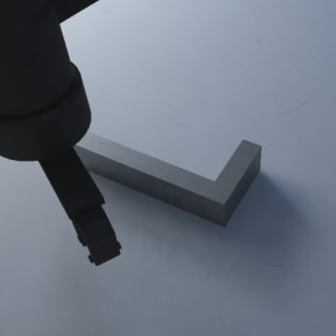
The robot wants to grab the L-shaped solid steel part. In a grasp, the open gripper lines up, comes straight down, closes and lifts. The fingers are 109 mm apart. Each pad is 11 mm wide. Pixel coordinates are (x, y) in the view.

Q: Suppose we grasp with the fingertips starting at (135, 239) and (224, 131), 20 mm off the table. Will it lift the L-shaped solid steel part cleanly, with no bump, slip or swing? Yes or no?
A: Yes
